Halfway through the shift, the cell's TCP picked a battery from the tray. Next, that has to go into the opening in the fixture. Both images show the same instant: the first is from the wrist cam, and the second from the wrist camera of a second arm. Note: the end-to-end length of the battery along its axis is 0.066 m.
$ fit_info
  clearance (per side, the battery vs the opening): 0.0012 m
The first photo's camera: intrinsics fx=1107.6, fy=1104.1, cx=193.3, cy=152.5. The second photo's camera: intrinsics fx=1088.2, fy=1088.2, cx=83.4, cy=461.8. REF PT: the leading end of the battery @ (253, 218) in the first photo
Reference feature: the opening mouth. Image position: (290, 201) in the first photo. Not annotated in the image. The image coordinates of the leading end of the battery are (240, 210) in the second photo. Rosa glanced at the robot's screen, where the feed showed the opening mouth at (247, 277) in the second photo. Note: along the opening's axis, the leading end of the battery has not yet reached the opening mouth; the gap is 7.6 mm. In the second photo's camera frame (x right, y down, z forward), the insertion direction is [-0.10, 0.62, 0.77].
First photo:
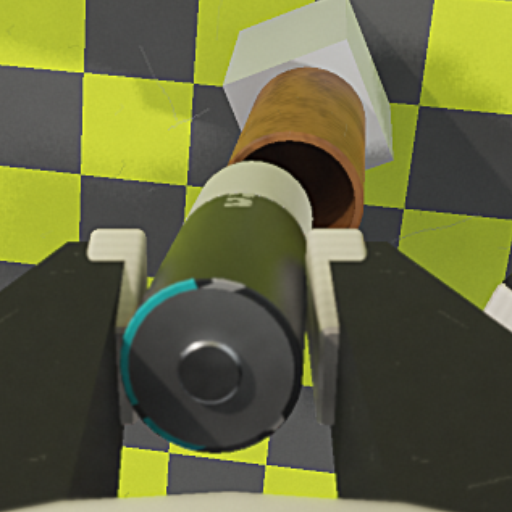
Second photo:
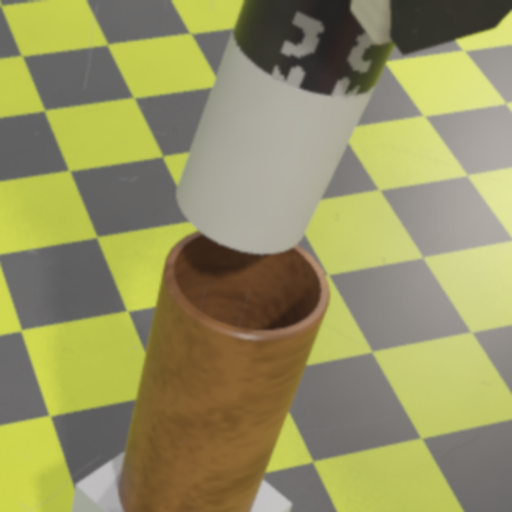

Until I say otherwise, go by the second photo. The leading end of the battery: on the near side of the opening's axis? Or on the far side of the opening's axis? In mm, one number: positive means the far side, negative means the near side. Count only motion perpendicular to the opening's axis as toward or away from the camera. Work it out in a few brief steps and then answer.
The second photo: tip at (240, 210), opening at (247, 277)
The first photo: tip at (253, 218), opening at (290, 201)
Let g be the gap along the axis, d the offset away from the second photo's camera, and s the offset to the right in the second photo
s ≈ -3.4 mm
In the second photo it looks 8.4 mm out along the axis: 0.77 g + 0.64 d + 0.01 s = 8.4
In the first photo it looks -5.1 mm across the axis (right is positive): -0.9 d + 0.43 s = -5.1
Solving: g = 7.6 mm, d = 4.0 mm
Answer: 4.0
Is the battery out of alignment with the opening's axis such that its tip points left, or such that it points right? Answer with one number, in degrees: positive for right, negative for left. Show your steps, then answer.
Tip at (240, 210)
20 mm back along its center line: (294, 80)
If it were straight, that would be at (275, 77)
The difference has a component of 18.9 px right
At about 8.27 px/mm, that's 18.9 / 8.27 = 2.3 mm
Its tail end leans asin(2.3 / 20) = 7° that way, so its tip points left
Answer: -7
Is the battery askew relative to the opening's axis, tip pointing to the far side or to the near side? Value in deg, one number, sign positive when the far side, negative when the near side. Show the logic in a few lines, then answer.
Tip at (240, 210)
20 mm back along its center line: (294, 80)
If it were straight, that would be at (275, 77)
The difference has a component of 3.4 px to the far side
At about 4.39 px/mm, that's 3.4 / 4.39 = 0.8 mm
Its tail end leans asin(0.8 / 20) = 2° that way, so its tip points to the near side
Answer: -2
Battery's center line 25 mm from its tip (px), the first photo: (241, 260)
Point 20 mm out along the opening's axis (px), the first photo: (280, 246)
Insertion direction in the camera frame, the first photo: [0.15, -0.28, 0.95]
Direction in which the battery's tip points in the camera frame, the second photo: [-0.22, 0.62, 0.75]
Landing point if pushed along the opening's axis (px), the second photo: (228, 253)
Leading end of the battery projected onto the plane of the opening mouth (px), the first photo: (258, 202)
